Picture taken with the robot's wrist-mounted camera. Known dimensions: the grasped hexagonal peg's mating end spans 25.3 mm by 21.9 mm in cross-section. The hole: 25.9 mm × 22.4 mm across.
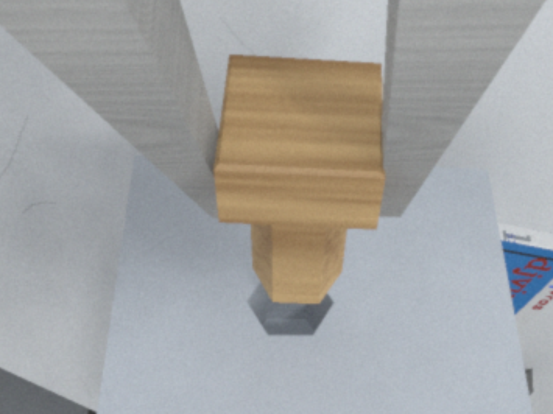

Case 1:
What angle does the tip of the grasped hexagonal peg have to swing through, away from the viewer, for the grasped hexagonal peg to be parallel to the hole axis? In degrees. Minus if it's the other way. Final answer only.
1
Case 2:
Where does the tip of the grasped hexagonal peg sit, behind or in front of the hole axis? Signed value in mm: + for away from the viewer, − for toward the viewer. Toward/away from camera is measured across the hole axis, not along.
2.0
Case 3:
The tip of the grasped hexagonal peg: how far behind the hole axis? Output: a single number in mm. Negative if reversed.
2.0
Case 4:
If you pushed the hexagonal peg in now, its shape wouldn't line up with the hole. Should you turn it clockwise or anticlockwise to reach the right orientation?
Turn it anticlockwise.
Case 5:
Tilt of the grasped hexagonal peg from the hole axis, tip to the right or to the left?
Right
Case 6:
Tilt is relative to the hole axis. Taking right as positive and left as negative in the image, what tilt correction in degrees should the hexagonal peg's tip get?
-2°
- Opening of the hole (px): (290, 301)
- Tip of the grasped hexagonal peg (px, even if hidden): (297, 271)
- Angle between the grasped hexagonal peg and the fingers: 17°
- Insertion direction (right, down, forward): [-0.11, 0.56, 0.82]
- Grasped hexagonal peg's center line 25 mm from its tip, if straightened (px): (302, 218)
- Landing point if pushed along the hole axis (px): (295, 296)
